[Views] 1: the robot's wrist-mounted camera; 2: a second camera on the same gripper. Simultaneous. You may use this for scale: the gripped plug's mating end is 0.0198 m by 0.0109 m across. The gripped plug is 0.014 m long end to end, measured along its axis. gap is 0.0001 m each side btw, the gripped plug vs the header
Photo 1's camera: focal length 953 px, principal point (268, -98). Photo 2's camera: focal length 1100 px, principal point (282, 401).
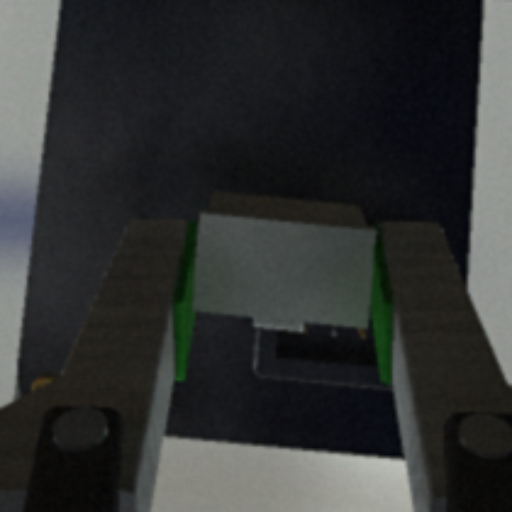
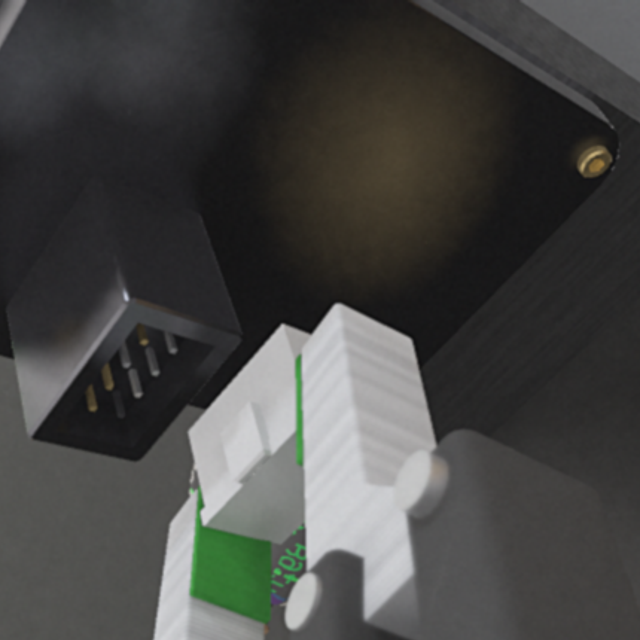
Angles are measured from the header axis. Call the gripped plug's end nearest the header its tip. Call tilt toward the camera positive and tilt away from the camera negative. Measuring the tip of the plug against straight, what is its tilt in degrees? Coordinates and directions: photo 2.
-2°
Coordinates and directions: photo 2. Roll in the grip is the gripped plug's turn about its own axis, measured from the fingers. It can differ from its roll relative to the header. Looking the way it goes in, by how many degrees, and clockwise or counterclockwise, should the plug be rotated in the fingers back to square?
It should be rotated 5° counterclockwise back to square.
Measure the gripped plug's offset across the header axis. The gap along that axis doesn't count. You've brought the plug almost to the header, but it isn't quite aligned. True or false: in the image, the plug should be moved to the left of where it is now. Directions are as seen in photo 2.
True
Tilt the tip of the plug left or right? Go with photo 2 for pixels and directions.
Left
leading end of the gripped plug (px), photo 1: (282, 239)
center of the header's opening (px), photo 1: (350, 322)
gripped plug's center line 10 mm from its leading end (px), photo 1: (283, 260)
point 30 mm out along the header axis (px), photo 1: (372, 404)
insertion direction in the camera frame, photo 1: [0.00, 0.14, 0.99]
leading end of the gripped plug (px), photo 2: (269, 390)
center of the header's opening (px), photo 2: (134, 389)
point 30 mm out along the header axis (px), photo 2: (187, 595)
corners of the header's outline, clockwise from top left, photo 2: (137, 322), (215, 346), (132, 448), (56, 430)
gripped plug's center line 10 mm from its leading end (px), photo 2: (288, 453)
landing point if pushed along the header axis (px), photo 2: (256, 354)
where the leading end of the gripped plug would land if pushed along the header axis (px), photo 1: (281, 230)
